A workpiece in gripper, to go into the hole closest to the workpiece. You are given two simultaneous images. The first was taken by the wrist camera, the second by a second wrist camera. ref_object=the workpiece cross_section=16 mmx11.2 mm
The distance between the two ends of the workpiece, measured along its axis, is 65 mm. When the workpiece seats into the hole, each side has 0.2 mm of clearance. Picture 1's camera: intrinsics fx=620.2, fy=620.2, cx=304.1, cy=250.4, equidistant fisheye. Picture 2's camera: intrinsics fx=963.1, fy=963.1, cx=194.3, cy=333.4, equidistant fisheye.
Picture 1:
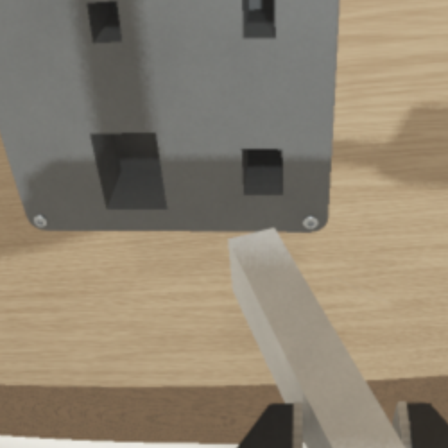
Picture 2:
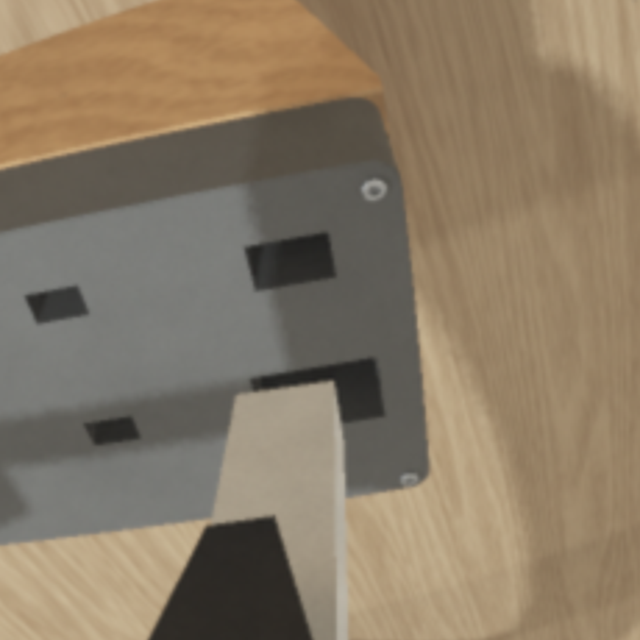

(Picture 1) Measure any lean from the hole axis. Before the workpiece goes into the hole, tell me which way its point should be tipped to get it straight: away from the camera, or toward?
Toward
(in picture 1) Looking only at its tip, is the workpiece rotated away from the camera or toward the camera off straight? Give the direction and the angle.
Away from the camera, 5°
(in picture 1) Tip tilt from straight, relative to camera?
5° away from the camera.
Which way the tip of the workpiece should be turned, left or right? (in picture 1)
It should be turned to the right.
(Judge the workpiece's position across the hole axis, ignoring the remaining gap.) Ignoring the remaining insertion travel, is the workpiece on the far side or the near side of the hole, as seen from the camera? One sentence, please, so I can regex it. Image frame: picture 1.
It is on the near side.
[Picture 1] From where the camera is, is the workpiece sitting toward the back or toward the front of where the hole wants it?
front
